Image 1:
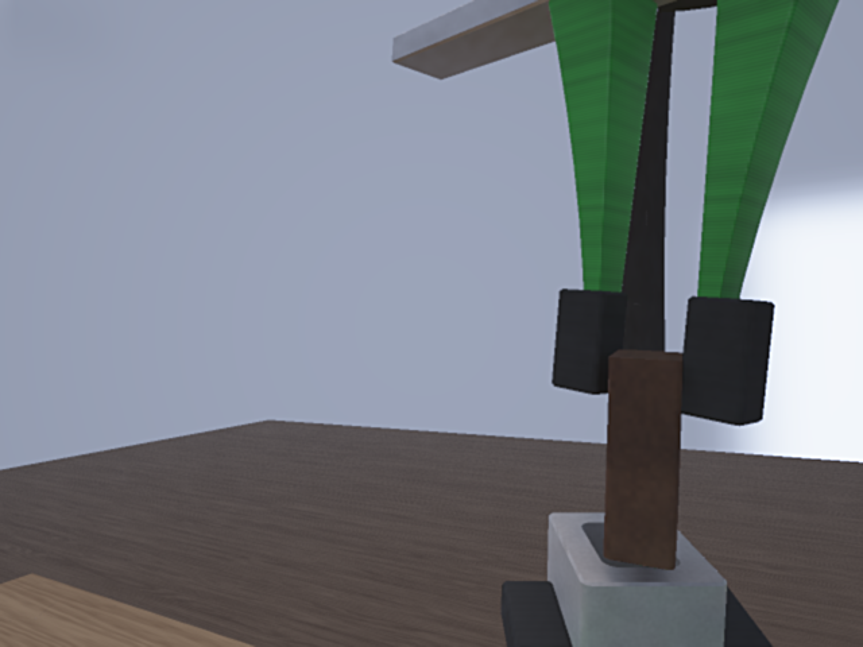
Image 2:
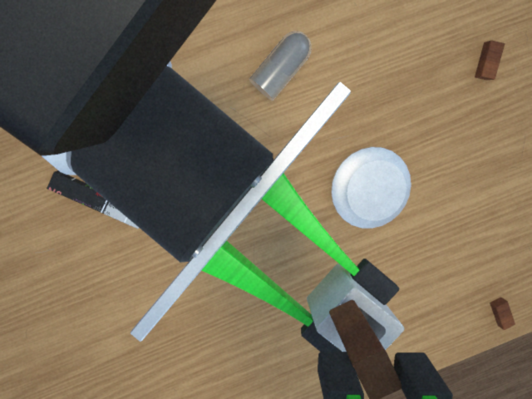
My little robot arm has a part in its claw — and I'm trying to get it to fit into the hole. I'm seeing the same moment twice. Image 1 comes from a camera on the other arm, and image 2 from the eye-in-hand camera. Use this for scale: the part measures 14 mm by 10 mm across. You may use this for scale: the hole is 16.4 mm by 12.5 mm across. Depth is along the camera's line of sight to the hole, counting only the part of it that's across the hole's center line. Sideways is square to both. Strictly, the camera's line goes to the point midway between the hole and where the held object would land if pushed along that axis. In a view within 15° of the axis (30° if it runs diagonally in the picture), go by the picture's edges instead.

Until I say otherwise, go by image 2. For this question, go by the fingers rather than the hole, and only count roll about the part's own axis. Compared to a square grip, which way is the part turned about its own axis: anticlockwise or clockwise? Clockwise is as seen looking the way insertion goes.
anticlockwise
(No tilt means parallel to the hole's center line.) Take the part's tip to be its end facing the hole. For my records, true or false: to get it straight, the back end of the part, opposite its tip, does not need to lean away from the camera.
True
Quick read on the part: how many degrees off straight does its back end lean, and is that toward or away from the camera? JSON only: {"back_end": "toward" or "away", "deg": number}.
{"back_end": "away", "deg": 3}
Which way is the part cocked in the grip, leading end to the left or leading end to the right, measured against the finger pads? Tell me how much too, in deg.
left, 2 degrees
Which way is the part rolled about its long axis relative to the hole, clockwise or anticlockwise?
clockwise
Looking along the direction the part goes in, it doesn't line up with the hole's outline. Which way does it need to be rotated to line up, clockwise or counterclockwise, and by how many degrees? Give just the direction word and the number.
counterclockwise 24
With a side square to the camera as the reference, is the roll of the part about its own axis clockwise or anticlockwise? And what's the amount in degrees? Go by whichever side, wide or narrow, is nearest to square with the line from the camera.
clockwise, 2 degrees
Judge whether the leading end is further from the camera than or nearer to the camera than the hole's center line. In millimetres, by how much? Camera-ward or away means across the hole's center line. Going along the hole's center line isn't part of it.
nearer, 7.3 mm
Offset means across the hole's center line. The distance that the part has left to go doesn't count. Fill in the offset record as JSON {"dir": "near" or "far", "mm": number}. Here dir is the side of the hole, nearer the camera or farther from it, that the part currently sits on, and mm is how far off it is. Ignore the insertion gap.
{"dir": "near", "mm": 7.3}
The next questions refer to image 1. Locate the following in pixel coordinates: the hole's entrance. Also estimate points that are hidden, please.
(627,543)
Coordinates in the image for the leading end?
(641,546)
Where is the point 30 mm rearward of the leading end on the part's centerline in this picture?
(647,354)
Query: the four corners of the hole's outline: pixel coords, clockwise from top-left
(578,522), (646,522), (685,567), (605,567)
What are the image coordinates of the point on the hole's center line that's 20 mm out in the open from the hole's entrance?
(631,427)
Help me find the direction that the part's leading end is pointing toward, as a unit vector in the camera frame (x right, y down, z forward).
[-0.01, 1.00, 0.05]
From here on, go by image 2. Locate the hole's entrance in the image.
(360,329)
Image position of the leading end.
(348,320)
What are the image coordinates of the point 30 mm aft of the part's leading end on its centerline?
(378,376)
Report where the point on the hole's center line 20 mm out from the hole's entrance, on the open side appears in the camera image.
(378,361)
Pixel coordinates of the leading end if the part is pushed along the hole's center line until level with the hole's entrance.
(346,316)
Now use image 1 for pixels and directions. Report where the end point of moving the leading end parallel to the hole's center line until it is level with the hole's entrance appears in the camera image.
(640,565)
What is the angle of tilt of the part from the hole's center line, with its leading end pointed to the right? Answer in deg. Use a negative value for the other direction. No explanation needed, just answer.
0
